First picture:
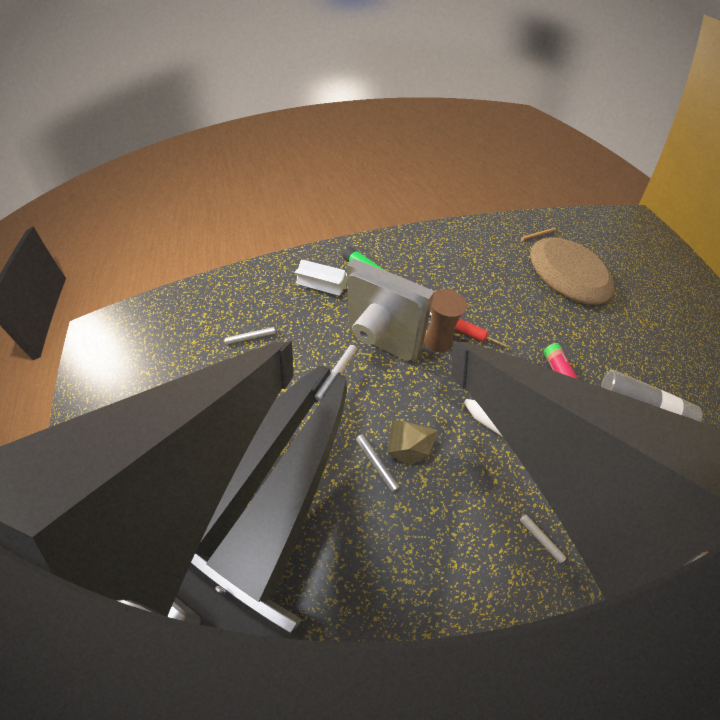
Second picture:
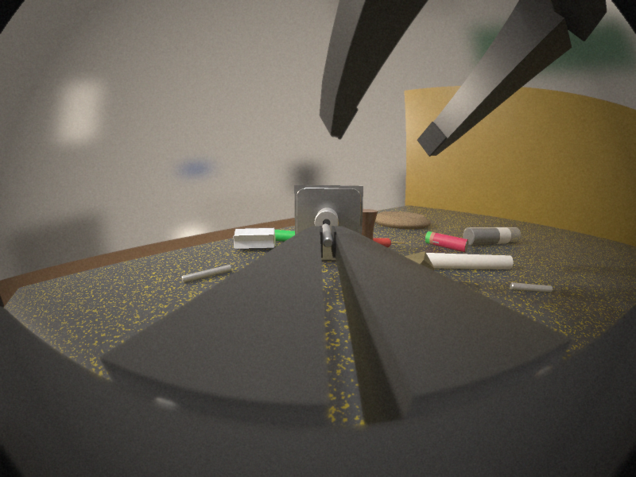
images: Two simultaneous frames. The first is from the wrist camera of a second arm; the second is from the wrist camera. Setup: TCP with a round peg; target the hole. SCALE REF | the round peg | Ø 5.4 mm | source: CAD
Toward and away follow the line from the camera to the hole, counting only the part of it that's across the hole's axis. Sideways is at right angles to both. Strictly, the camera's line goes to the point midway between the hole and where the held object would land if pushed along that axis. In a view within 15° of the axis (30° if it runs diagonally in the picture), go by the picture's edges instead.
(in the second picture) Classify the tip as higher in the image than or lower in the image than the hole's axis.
lower
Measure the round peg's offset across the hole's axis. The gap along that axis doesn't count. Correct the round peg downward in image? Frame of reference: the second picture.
No
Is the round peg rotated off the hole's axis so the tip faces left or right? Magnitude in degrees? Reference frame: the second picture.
left, 4°
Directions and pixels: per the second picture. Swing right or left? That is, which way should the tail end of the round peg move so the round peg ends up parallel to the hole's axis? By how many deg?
left, 4°
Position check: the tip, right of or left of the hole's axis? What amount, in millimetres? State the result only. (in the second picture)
left, 0.3 mm
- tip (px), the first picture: (354, 347)
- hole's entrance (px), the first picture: (363, 334)
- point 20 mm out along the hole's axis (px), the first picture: (345, 357)
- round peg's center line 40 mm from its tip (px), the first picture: (318, 399)
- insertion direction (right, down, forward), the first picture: [0.53, -0.70, 0.48]
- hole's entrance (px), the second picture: (326, 222)
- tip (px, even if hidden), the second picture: (325, 227)
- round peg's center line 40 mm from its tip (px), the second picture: (328, 242)
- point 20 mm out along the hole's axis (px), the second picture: (325, 228)
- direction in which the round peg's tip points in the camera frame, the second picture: [0.00, -0.24, 0.97]
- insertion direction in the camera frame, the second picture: [0.06, -0.24, 0.97]
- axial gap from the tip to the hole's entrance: 10.4 mm
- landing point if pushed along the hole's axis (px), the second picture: (326, 224)
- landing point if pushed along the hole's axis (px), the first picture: (363, 335)
